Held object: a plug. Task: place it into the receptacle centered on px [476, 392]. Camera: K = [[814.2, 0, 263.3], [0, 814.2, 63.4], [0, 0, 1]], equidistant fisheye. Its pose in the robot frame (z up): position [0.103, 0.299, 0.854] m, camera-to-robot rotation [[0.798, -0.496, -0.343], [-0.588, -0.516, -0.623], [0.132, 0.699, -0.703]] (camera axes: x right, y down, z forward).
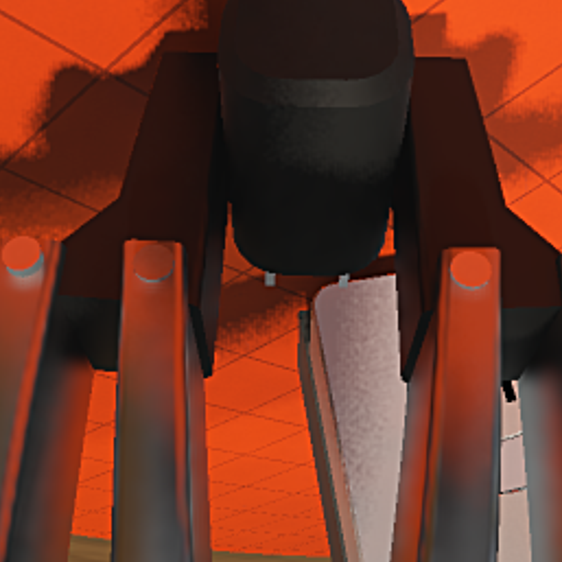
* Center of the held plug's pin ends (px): [306, 272]
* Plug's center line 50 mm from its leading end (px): [314, 75]
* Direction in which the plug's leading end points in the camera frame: [0.02, 0.71, 0.71]
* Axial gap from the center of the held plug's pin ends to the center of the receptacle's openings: 23 mm
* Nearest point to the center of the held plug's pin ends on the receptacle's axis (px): [502, 342]
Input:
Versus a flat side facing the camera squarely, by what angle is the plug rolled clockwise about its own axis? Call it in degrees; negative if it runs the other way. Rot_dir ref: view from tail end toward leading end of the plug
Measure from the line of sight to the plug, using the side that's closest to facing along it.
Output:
-1
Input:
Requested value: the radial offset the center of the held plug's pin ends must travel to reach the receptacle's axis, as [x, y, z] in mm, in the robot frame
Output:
[25.2, -17.6, 20.0]
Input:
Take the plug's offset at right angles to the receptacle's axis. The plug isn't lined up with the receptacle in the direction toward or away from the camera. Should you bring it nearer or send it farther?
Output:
Nearer
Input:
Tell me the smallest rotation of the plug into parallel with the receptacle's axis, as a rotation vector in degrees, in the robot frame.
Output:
[0, 0, 0]
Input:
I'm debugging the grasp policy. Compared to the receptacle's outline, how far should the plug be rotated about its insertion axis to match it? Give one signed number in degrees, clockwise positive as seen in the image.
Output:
-10°
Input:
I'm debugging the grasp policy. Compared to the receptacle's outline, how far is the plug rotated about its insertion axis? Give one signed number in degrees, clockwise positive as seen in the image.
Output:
10°
